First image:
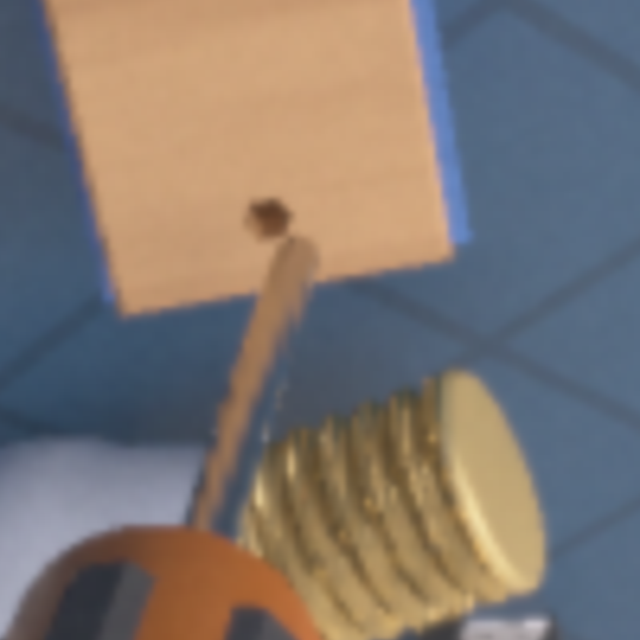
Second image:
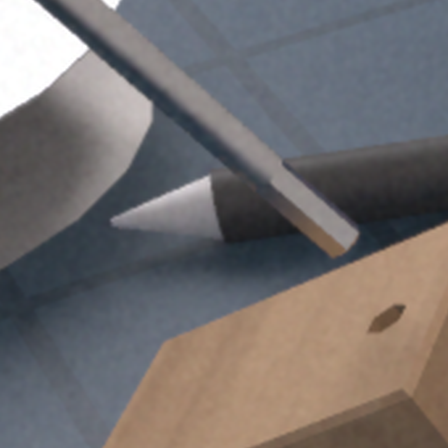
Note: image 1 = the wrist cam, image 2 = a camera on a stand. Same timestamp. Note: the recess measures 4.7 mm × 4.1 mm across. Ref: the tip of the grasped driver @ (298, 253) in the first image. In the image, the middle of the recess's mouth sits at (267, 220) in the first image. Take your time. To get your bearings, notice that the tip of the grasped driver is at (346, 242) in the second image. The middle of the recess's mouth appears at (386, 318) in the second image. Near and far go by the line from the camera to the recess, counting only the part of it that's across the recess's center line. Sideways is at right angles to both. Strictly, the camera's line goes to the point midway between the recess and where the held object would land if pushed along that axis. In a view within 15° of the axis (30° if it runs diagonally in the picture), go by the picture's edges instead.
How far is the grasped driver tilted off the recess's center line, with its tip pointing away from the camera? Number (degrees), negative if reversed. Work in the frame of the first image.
8

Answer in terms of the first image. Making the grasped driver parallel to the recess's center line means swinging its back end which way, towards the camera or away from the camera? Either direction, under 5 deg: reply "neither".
away

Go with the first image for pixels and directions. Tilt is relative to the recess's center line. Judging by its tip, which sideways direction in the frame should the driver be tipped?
Left

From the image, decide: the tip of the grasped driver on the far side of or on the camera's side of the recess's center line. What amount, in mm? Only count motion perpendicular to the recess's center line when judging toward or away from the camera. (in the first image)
0.3 mm to the camera's side
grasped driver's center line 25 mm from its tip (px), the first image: (264, 361)
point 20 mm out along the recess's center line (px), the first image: (273, 325)
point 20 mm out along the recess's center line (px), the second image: (257, 154)
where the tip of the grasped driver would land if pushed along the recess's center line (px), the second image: (393, 303)
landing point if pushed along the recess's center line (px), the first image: (295, 215)

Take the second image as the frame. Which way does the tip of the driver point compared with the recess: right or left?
Right

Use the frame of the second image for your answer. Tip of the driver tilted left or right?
Right
